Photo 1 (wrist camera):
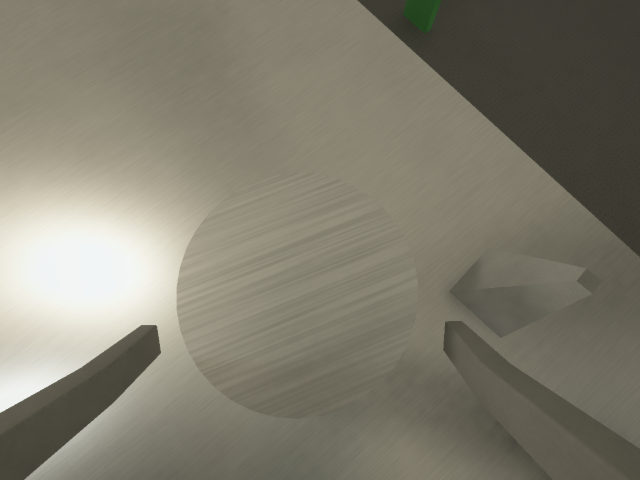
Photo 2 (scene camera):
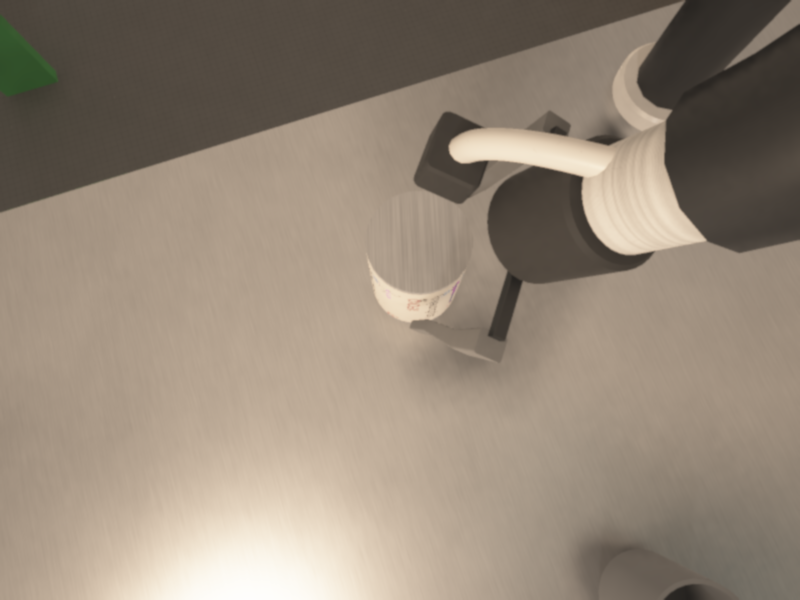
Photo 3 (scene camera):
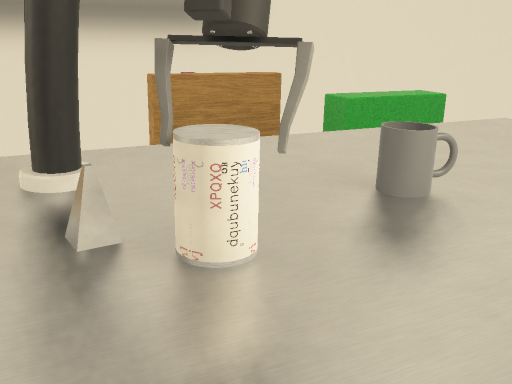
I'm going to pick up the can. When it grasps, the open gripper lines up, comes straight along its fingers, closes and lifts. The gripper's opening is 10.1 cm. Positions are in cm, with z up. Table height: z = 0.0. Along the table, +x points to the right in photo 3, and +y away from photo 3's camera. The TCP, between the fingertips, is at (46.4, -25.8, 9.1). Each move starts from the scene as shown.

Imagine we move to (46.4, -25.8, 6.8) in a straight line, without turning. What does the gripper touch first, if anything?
Nothing

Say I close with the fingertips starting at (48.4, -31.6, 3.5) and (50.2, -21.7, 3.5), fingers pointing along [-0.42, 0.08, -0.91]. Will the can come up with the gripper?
No

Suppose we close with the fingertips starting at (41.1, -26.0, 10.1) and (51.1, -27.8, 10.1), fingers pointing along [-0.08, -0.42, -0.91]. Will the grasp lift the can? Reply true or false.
true
